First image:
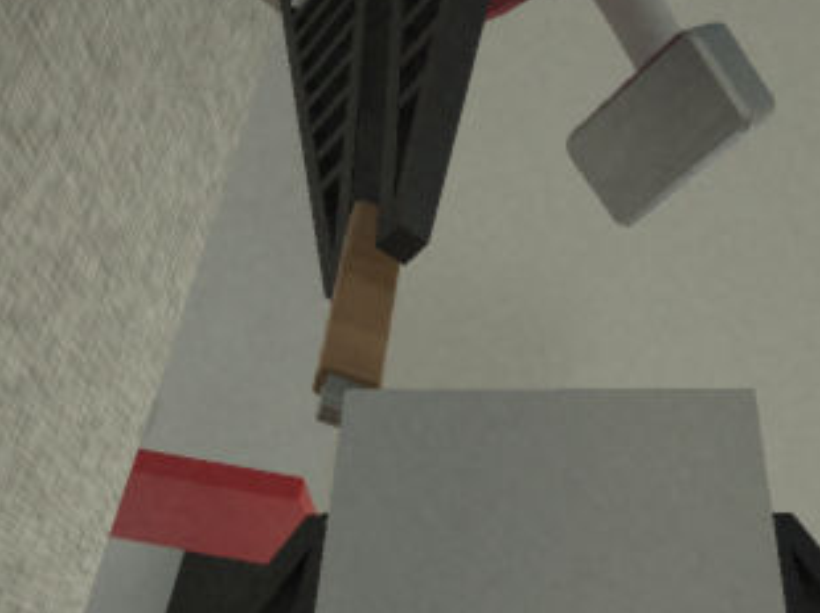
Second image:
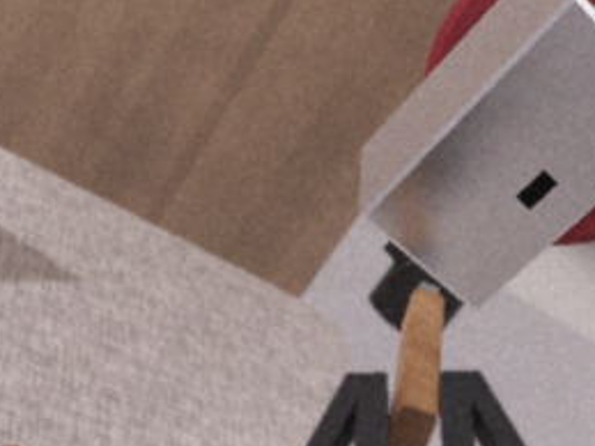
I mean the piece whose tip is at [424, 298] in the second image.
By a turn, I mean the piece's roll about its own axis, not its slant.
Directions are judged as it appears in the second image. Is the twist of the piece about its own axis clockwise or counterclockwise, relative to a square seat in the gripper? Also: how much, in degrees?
18° clockwise
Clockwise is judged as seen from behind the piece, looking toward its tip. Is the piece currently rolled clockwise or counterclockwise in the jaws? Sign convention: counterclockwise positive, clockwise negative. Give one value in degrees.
-18
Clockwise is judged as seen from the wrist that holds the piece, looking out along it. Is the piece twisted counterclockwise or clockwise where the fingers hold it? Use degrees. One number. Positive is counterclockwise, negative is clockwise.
-18
